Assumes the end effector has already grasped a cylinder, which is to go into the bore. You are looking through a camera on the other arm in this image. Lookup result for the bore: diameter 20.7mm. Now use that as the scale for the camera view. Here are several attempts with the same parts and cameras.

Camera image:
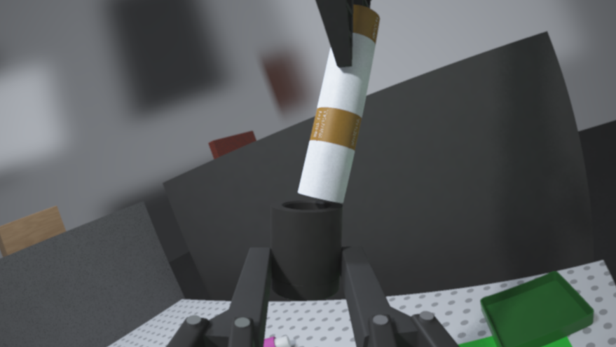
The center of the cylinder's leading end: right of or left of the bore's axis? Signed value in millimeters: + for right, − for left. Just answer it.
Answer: 6
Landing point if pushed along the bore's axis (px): (320,205)
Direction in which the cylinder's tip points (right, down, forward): [-0.22, 0.97, 0.01]
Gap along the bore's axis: 4 mm

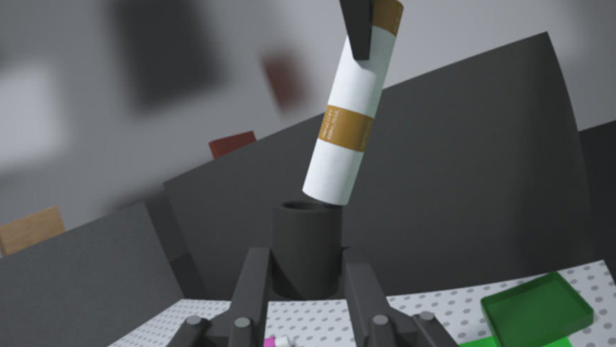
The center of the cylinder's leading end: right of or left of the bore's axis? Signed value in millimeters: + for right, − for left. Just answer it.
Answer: 8
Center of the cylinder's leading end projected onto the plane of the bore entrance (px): (325,206)
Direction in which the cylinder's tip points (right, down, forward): [-0.27, 0.94, 0.21]
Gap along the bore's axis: 4 mm

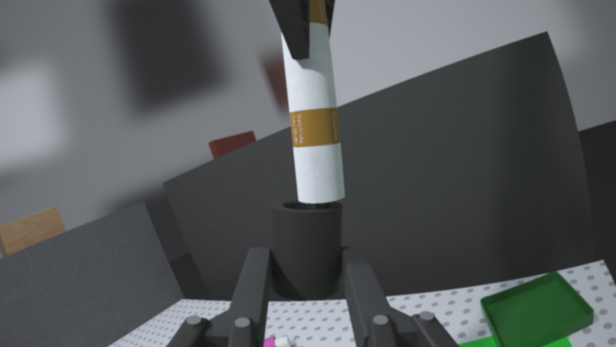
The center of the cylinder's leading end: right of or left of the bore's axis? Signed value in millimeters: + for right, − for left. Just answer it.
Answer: 6
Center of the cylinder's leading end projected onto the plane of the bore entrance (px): (321,205)
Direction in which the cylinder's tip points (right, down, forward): [0.10, 0.98, 0.15]
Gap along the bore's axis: 4 mm

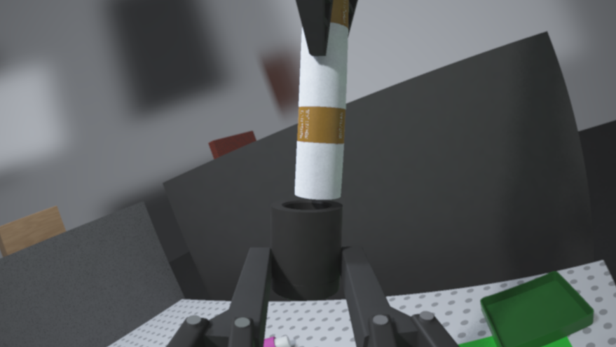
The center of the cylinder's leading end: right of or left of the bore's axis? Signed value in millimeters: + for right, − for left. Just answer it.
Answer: 5
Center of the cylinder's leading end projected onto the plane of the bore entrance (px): (317,205)
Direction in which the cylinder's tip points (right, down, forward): [-0.04, 0.99, 0.15]
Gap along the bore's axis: 5 mm

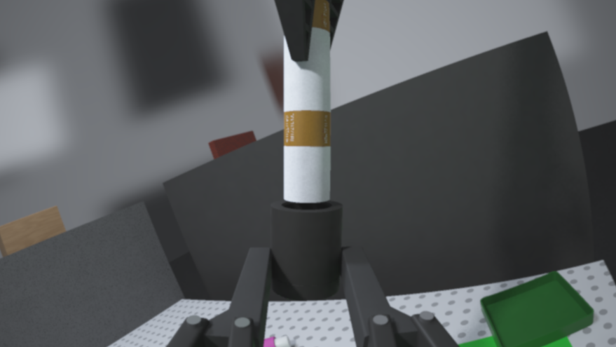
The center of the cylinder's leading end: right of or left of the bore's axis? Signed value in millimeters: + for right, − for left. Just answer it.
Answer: 0
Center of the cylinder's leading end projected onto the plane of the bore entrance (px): (306,204)
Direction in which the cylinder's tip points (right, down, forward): [0.00, 0.99, 0.12]
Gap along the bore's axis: 3 mm

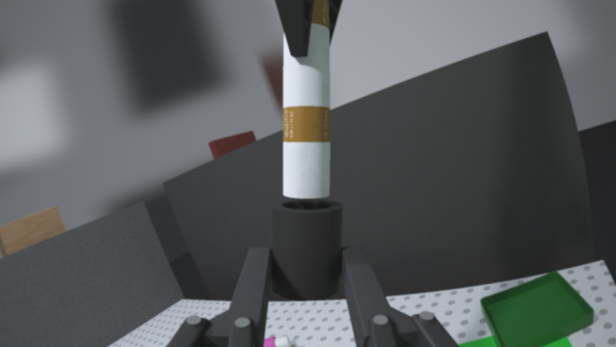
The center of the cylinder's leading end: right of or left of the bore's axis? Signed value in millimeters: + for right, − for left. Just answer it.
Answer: 0
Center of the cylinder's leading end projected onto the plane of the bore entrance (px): (306,204)
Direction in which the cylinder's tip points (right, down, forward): [0.00, 0.99, 0.12]
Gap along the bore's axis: 5 mm

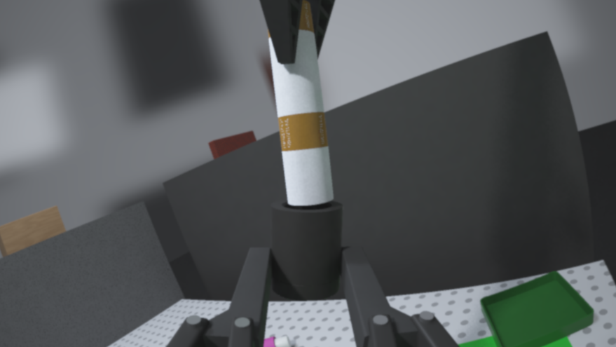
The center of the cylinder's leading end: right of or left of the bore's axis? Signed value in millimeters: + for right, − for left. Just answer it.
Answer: 2
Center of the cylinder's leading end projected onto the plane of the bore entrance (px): (310,204)
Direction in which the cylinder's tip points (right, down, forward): [0.12, 0.99, 0.12]
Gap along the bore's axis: 2 mm

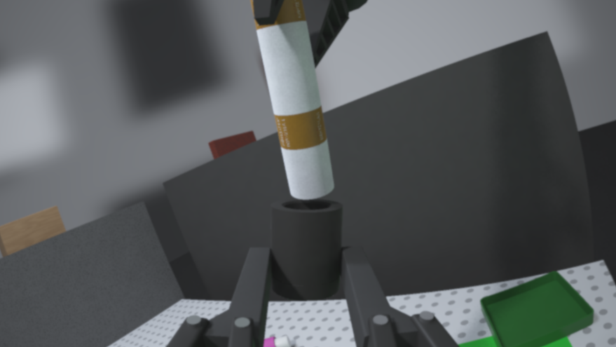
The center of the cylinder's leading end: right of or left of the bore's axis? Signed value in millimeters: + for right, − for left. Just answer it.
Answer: 2
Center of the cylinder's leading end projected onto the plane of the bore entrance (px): (312,202)
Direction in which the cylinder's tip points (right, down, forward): [0.19, 0.90, 0.40]
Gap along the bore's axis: 6 mm
